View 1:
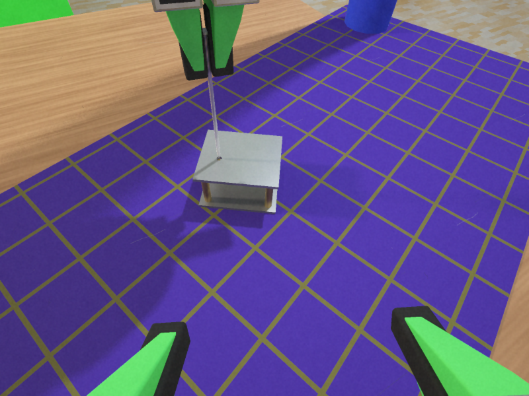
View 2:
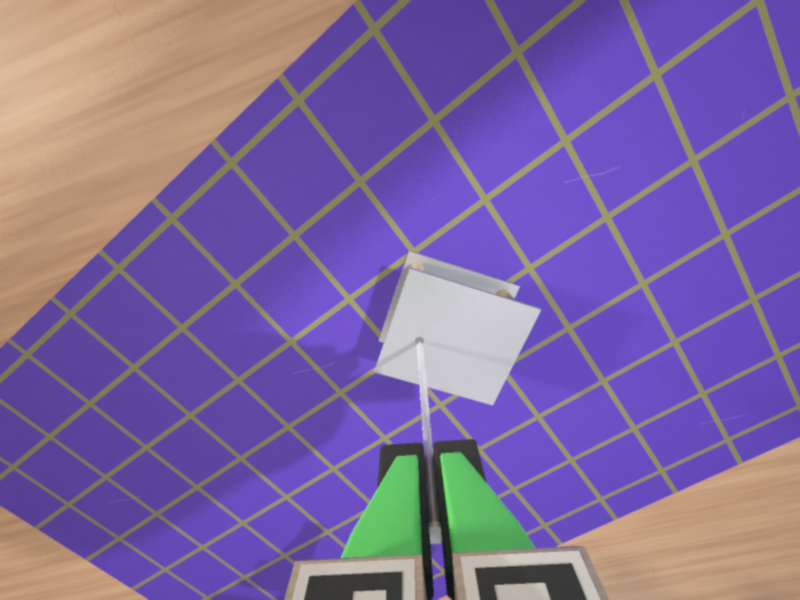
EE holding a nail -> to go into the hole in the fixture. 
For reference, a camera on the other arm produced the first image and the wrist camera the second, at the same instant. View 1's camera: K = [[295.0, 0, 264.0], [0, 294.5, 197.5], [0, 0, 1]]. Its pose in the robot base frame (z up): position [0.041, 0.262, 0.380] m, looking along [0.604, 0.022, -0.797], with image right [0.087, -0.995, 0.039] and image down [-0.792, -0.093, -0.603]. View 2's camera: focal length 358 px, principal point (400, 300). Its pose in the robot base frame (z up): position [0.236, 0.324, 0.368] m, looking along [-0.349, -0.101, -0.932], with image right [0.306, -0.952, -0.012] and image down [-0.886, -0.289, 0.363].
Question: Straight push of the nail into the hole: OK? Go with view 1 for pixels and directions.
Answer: Yes. It's lined up and straight, so slide it straight in.
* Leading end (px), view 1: (219, 157)
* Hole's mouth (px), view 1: (219, 158)
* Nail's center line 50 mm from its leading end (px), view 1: (210, 87)
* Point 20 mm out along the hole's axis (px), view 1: (216, 134)
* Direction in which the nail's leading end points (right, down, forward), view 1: [-0.04, 0.60, 0.80]
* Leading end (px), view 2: (419, 341)
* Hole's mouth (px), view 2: (419, 340)
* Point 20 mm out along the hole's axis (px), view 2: (421, 368)
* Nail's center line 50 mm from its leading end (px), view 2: (426, 431)
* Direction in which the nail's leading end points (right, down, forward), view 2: [0.01, -0.36, 0.93]
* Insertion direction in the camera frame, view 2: [0.01, -0.36, 0.93]
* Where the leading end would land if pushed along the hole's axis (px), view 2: (419, 340)
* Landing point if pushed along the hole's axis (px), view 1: (219, 158)
